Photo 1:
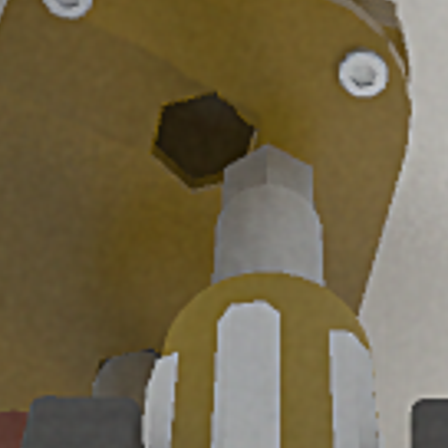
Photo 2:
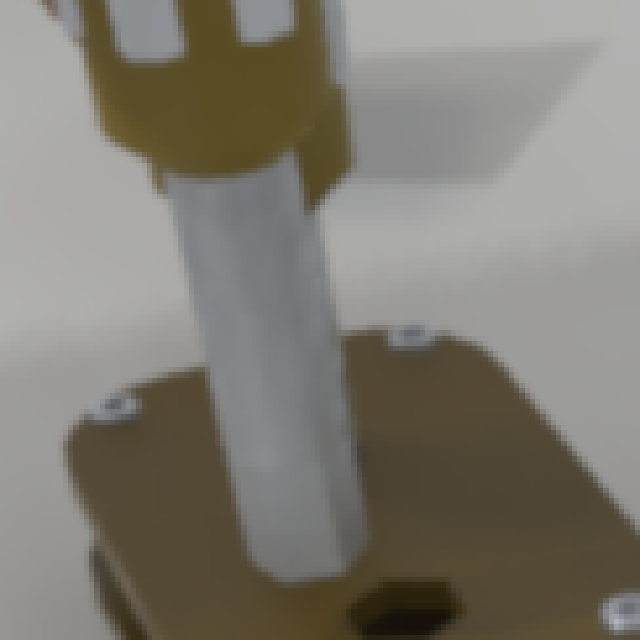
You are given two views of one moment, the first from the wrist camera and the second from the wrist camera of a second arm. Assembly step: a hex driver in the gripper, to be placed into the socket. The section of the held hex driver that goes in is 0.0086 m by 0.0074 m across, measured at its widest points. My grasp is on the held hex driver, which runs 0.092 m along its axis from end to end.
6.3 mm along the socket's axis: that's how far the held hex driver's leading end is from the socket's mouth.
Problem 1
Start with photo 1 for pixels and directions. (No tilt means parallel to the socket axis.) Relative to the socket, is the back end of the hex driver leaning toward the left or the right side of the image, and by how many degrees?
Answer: Toward the right side, 2 degrees
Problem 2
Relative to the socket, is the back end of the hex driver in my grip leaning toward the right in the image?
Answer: Yes
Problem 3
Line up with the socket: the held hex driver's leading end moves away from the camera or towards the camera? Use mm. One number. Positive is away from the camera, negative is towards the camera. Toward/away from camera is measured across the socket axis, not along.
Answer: -0.7
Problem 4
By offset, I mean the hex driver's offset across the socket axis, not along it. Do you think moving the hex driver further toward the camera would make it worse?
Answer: No
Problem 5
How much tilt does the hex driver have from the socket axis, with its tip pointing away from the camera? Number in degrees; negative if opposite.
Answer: +1
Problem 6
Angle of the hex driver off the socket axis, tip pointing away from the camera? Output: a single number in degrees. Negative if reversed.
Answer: +1
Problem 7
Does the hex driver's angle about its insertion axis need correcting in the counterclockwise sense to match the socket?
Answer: No.
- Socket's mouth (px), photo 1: (203, 143)
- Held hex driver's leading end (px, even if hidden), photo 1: (269, 189)
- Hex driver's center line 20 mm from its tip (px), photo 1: (268, 283)
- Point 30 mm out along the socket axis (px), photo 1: (175, 286)
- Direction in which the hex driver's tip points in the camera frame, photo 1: [-0.08, -0.49, 0.87]
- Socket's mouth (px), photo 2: (405, 607)
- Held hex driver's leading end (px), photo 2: (311, 556)
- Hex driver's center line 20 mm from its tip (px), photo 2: (259, 311)
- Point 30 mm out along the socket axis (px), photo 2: (348, 236)
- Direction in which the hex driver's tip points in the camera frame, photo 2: [0.05, 0.78, 0.63]
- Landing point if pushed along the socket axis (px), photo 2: (324, 628)
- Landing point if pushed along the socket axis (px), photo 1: (272, 162)
